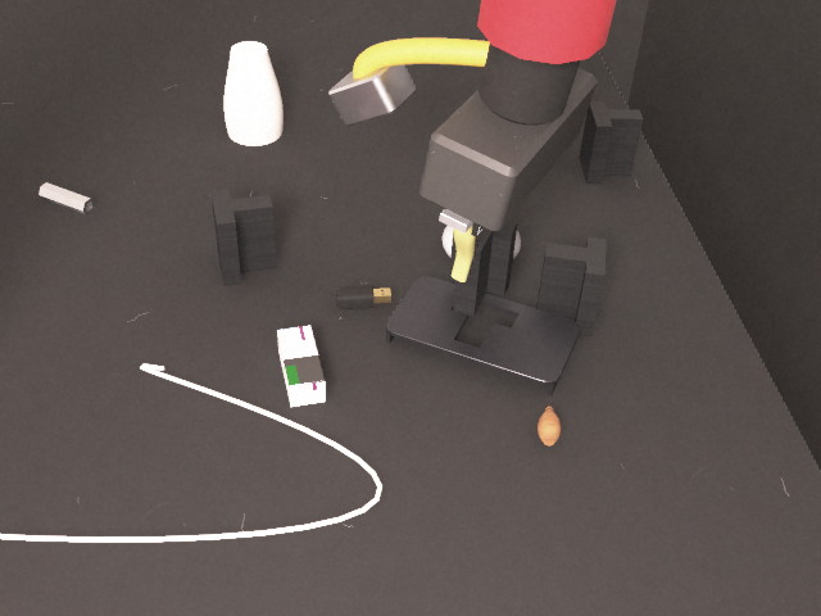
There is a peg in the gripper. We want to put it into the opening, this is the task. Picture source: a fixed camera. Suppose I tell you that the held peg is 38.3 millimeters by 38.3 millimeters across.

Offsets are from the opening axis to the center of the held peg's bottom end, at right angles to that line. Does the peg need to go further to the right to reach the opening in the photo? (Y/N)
Y
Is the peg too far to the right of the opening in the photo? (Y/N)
N
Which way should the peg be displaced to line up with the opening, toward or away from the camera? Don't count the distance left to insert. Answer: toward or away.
toward
